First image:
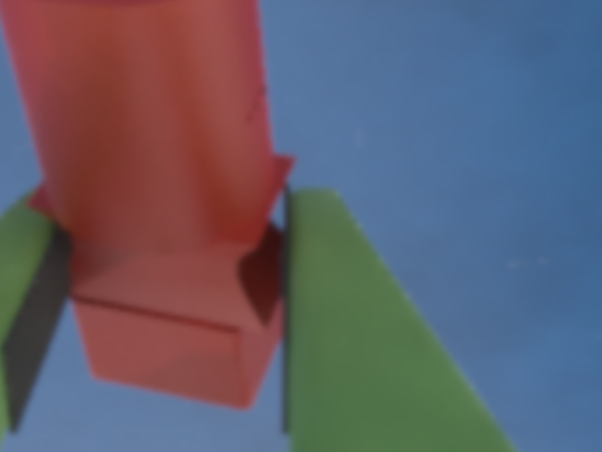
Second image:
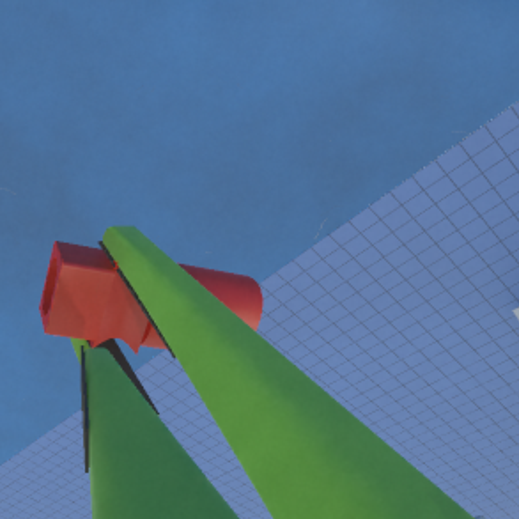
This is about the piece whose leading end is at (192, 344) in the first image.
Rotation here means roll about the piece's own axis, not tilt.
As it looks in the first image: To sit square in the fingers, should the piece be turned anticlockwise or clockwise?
Anticlockwise
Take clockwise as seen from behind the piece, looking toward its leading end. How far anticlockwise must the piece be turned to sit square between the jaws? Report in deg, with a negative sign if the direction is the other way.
17
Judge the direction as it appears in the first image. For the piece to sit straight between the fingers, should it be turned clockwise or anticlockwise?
Anticlockwise
